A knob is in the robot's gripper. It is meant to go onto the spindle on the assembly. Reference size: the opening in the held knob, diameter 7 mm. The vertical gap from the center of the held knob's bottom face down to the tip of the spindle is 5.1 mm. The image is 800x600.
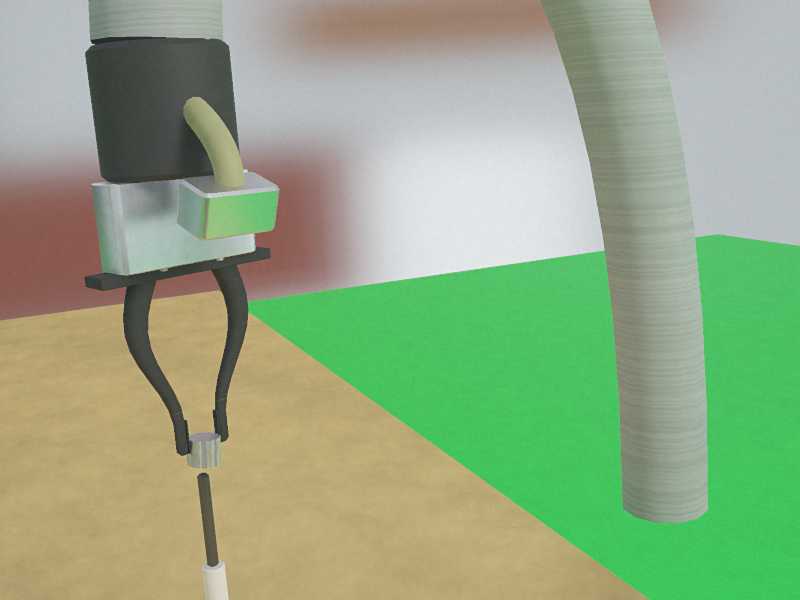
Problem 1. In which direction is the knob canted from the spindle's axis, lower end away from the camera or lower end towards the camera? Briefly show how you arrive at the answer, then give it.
If it were straight, the knob would be seen about 69° from end-on
It's seen about 72° from end-on
Its upper end leans 72 - 69 = 3° away from the camera, so its lower end points towards the camera
Final answer: Towards

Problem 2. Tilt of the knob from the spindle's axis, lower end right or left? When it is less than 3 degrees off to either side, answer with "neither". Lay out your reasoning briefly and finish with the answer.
Lower end at (204, 463)
10 mm back along its center line: (203, 446)
If it were straight, that would be at (202, 446)
The difference has a component of 1.4 px right
At about 1.84 px/mm, that's 1.4 / 1.84 = 0.8 mm
Its upper end leans asin(0.8 / 10) = 5° that way, so its lower end points left
Final answer: Left
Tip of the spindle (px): (202, 474)
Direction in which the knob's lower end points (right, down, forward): [0.00, 0.99, 0.14]
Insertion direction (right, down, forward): [0.06, 0.98, 0.21]
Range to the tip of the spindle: 52.8 cm
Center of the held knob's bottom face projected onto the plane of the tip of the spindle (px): (205, 471)
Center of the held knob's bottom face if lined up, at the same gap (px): (201, 465)
